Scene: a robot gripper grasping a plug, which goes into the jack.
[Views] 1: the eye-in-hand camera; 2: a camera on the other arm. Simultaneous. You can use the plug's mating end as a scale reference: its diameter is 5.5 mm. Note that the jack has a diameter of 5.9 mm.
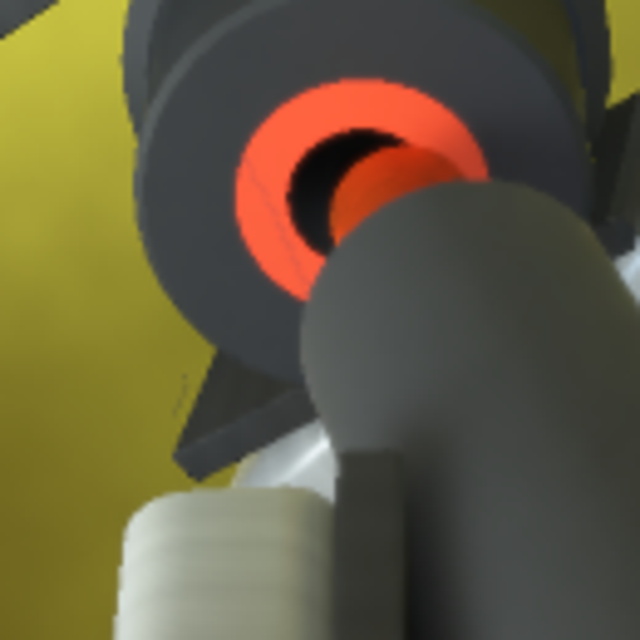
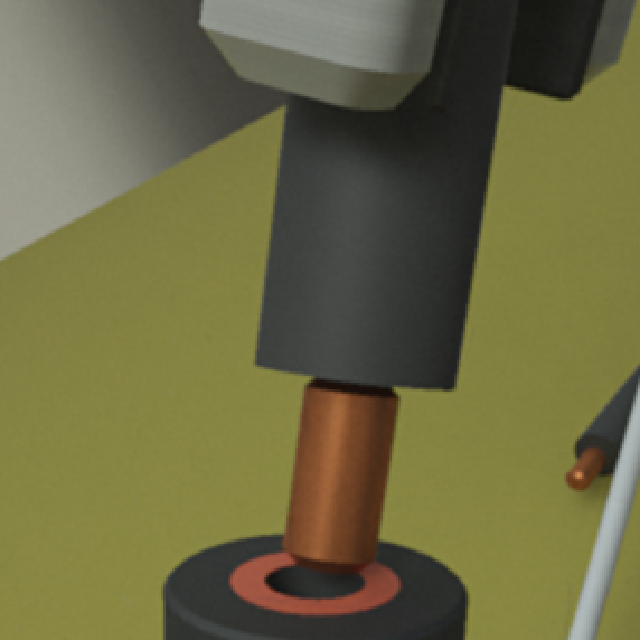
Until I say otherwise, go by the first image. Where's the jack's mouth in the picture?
(363, 198)

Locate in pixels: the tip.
(397, 204)

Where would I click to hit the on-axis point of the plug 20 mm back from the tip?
(522, 451)

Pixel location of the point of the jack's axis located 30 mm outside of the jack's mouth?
(351, 620)

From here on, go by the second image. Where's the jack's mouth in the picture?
(314, 581)

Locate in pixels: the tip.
(327, 566)

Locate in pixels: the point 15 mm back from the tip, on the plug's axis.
(364, 304)

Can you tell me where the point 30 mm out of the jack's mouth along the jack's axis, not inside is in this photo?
(332, 12)

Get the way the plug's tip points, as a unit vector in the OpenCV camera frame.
[-0.12, 0.96, 0.25]

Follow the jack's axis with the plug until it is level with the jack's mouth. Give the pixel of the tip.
(327, 575)

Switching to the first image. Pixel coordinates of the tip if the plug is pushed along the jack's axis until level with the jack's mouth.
(397, 198)

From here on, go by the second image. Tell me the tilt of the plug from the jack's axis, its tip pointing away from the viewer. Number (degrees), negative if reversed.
-10

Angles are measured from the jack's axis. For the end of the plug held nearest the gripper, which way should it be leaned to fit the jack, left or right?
left

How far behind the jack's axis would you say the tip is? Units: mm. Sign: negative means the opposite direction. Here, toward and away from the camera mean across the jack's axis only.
+1.1
